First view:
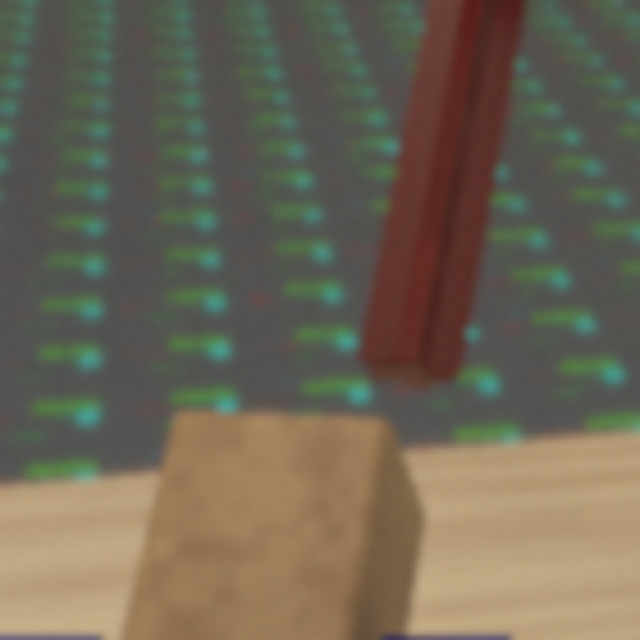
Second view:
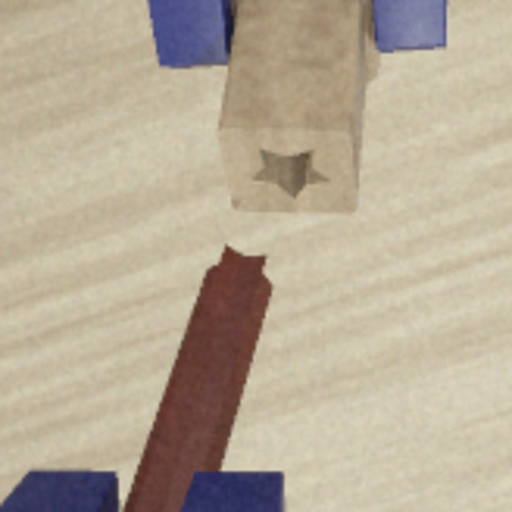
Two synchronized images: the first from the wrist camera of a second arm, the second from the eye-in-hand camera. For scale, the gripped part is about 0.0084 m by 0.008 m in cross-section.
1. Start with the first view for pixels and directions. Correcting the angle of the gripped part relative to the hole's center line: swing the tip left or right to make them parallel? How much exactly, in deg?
right, 1°
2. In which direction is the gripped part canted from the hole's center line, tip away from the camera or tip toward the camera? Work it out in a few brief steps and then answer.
Tip at x=405, y=376
30 mm back along its center line: x=468, y=43
If it were straight, that would be at x=454, y=85
The difference has a component of 51.3 px toward the camera
At about 7.23 px/mm, that's 51.3 / 7.23 = 7.1 mm
Its back end leans asin(7.1 / 30) = 14° that way, so its tip points away from the camera
Answer: away
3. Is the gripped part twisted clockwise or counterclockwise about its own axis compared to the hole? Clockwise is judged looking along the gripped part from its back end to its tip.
clockwise
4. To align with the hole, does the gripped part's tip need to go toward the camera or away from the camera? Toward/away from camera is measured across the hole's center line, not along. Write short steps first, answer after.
The first view: tip at x=405, y=376, hole at x=305, y=468
The second view: tip at x=242, y=269, hole at x=289, y=173
Let g be the gap along the axis, d the offset away from the first view's camera, and s the offset to the right in the first view
s ≈ 6.3 mm
In the first view it looks 8.6 mm out along the axis: 0.9 g - 0.43 d + 0.01 s = 8.6
In the second view it looks 12.3 mm out along the axis: 0.79 g + 0.55 d + 0.26 s = 12.3
Solving: g = 11.1 mm, d = 3.4 mm
Answer: toward
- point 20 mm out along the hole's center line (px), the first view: x=348, y=247
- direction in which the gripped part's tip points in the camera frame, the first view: [-0.14, 0.93, -0.34]
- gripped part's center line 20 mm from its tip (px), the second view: x=202, y=393
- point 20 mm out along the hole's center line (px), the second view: x=273, y=311
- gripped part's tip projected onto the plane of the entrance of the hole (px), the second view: x=252, y=196
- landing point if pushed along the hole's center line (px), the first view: x=384, y=500
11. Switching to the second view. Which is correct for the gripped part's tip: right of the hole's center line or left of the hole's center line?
left
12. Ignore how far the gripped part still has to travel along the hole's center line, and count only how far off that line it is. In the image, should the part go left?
No
